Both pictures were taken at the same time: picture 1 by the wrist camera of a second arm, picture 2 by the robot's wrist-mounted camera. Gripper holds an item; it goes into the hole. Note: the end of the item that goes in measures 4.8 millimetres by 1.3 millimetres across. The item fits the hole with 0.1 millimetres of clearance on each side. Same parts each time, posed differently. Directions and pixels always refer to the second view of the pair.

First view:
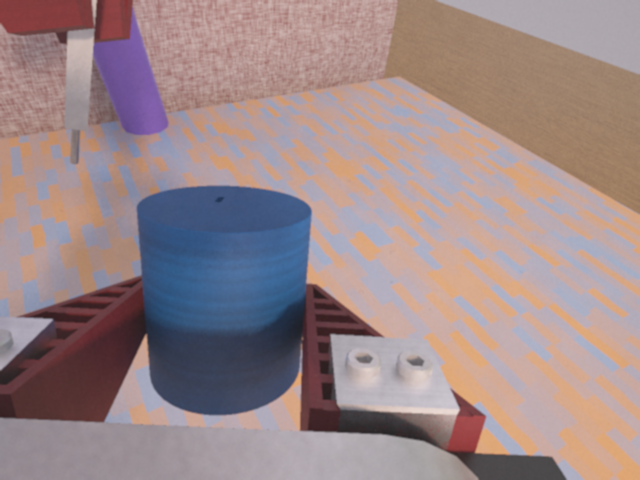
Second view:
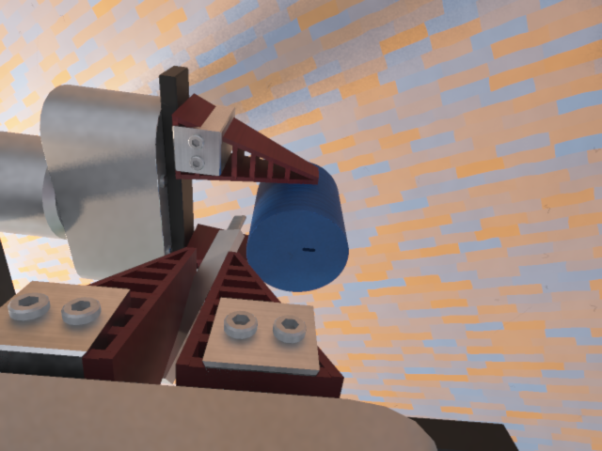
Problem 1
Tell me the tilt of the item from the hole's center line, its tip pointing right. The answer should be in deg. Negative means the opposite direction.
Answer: 14
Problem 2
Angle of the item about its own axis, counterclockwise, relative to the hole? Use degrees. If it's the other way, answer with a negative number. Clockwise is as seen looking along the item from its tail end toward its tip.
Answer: 25
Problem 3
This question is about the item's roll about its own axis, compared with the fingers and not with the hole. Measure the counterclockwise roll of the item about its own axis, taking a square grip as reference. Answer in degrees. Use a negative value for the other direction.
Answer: 27
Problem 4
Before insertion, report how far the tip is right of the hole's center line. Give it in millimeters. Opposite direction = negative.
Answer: -24.6
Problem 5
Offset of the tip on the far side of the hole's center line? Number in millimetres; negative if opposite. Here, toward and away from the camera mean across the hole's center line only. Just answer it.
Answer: -20.2
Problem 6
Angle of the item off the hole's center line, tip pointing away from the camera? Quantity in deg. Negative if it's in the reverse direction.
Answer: -17
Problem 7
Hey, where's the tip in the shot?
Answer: (240, 216)
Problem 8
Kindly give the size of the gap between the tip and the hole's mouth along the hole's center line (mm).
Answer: 12.5

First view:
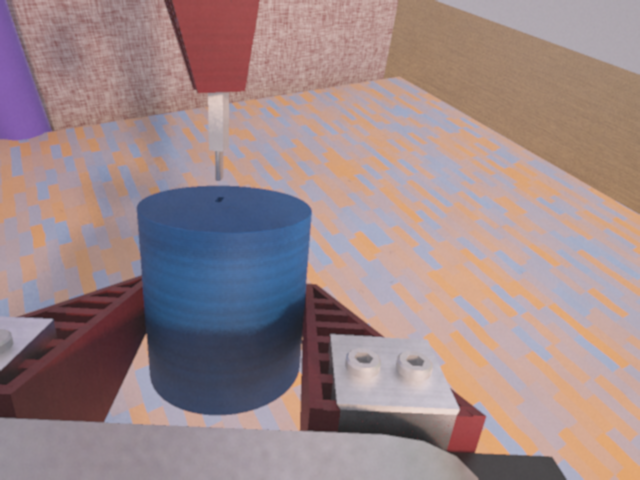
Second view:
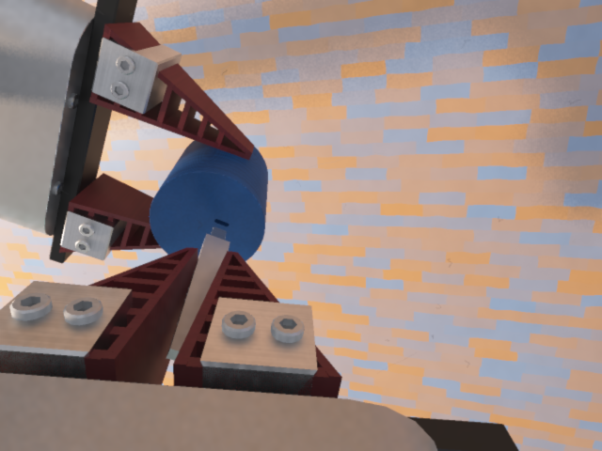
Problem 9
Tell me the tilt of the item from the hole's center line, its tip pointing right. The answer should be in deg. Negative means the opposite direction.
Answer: 0
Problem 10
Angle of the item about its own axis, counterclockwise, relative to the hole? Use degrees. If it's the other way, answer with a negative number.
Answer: 0
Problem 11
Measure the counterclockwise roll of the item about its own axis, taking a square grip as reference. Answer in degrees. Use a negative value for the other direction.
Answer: -19
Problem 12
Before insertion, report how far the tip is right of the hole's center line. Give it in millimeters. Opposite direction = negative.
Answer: 0.0
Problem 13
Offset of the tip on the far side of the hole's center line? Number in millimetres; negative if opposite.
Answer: 0.0
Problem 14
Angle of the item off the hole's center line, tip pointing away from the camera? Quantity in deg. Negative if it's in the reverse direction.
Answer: 0
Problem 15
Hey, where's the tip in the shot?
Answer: (219, 230)
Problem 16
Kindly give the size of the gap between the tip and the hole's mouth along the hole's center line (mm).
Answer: 5.0
